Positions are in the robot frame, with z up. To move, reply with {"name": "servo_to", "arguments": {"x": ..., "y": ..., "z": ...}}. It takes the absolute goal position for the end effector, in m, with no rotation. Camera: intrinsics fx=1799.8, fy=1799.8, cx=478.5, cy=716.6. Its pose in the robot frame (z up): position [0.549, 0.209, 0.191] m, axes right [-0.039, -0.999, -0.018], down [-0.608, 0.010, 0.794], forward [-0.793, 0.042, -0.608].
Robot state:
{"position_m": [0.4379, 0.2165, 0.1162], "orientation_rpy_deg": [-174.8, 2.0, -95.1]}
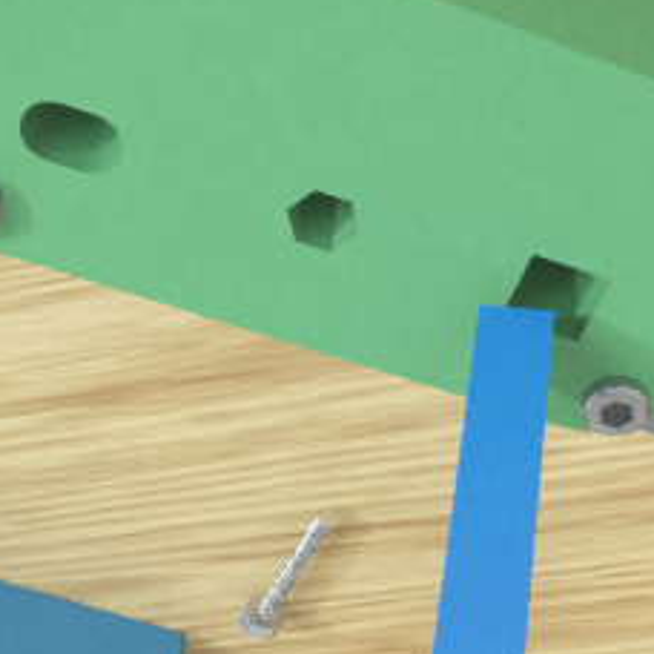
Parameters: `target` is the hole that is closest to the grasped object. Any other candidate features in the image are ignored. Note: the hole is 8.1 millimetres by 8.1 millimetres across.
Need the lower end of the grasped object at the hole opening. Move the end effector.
{"name": "servo_to", "arguments": {"x": 0.4404, "y": 0.2125, "z": 0.1134}}
